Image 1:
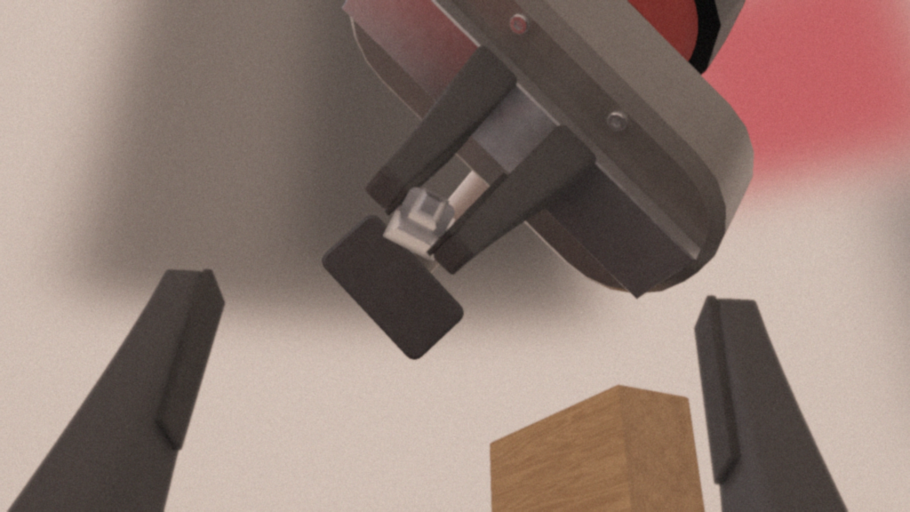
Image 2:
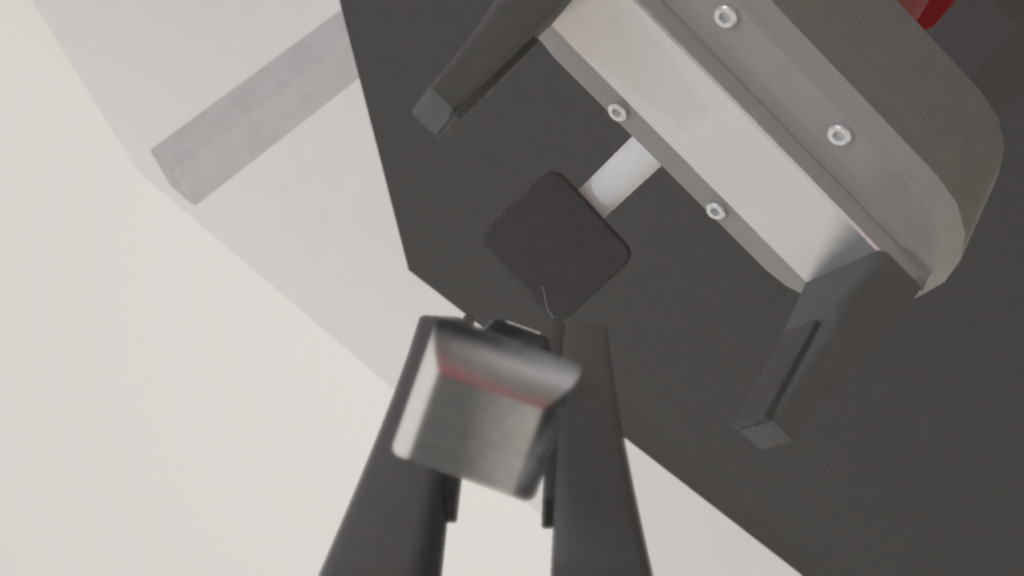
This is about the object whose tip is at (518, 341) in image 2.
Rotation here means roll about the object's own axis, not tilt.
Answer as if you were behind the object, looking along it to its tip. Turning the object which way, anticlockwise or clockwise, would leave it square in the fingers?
Anticlockwise

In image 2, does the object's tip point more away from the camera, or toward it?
Away

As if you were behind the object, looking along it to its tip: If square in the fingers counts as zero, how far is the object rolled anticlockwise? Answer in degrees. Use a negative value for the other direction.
-17

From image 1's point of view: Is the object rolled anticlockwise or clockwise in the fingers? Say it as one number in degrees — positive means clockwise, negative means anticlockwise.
-17
